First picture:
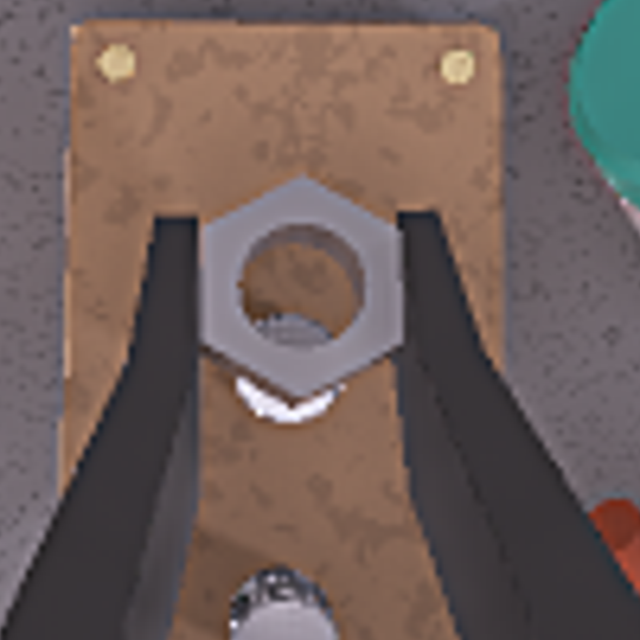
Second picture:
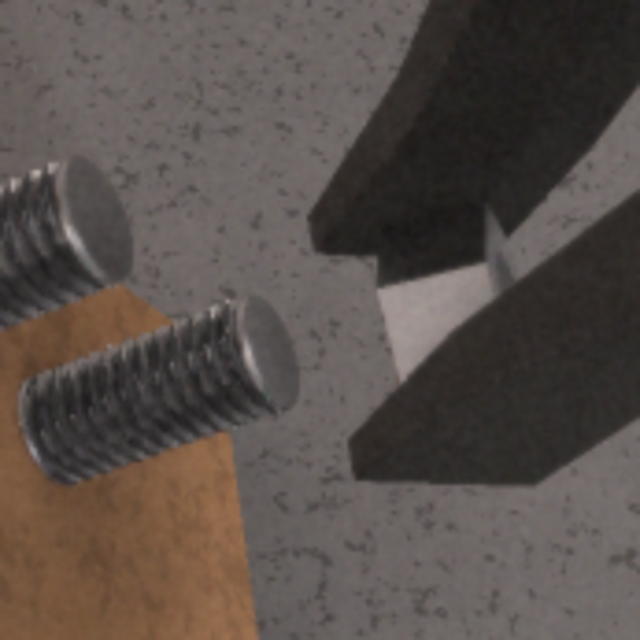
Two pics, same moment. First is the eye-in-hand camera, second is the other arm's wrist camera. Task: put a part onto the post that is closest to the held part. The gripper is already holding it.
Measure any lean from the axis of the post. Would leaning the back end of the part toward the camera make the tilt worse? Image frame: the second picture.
No
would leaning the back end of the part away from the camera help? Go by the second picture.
no
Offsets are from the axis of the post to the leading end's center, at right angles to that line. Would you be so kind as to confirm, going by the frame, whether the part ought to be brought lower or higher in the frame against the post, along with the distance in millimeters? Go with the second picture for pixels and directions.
Higher, 4 mm
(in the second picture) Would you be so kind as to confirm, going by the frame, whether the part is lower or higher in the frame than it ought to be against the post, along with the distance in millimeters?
Lower, 4 mm
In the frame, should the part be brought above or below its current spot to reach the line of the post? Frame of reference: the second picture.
Above
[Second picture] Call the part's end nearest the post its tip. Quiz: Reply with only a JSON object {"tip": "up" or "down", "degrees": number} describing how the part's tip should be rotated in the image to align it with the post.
{"tip": "down", "degrees": 6}
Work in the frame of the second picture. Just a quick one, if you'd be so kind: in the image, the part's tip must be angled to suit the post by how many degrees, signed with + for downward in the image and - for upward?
+6°
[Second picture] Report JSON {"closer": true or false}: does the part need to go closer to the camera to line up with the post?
{"closer": true}
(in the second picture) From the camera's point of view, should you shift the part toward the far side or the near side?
The near side
